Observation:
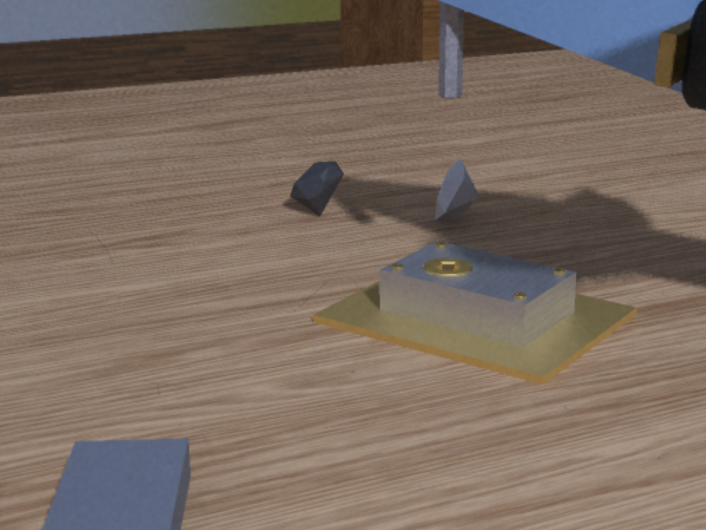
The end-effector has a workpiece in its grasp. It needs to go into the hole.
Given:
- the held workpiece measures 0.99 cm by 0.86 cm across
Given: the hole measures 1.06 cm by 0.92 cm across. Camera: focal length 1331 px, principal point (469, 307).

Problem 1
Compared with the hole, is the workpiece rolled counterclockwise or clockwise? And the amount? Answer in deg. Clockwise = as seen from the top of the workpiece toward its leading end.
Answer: Unclear from this view: somewhere between 12° clockwise and 16° counterclockwise. A closer look or another angle would help.

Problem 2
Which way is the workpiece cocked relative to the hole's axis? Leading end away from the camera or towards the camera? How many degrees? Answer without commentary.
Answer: Towards, 1°

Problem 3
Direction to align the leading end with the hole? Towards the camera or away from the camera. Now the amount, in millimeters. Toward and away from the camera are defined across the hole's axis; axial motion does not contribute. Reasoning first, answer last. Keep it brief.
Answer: Leading end at (450, 96), hole at (447, 265)
Gap along the axis ≈ 70.0 mm
Pushed straight in, it lands at (447, 252)
Its miss has a component of 13.2 px away from the camera
Scale that way ≈ 0.78 px/mm
Offset = 13.2 / 0.78 = 16.9 mm
So: Towards, 16.9 mm
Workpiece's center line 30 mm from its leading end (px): (451, 25)
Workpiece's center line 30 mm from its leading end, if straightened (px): (451, 25)
